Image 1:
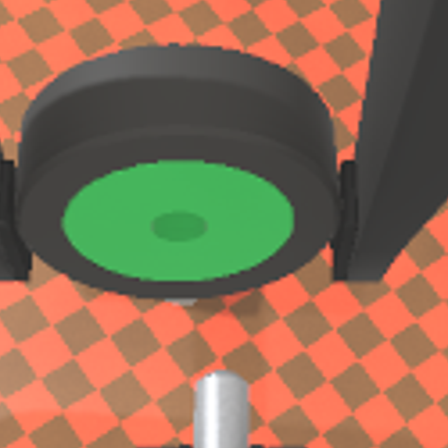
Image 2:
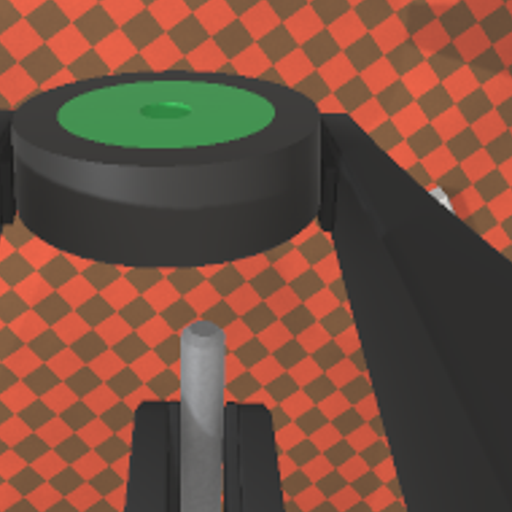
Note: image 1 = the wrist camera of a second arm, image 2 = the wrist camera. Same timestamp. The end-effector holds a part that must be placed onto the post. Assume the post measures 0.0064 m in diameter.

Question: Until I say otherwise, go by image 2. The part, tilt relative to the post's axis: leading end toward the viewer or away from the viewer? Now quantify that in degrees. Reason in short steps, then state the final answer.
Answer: Leading end at [167, 199]
10 mm back along its center line: [166, 129]
If it were straight, that would be at [168, 130]
The difference has a component of 0.5 px away from the viewer
At about 2.56 px/mm, that's 0.5 / 2.56 = 0.2 mm
Its rear end leans asin(0.2 / 10) = 1° that way, so its leading end points toward the viewer
=> toward, 1°
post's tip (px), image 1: [221, 377]
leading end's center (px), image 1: [179, 227]
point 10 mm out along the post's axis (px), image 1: [221, 302]
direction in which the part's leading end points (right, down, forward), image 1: [0.03, 0.86, -0.51]
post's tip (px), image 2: [203, 328]
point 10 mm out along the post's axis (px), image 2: [204, 263]
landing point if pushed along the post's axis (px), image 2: [166, 332]
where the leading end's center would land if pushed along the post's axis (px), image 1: [176, 373]
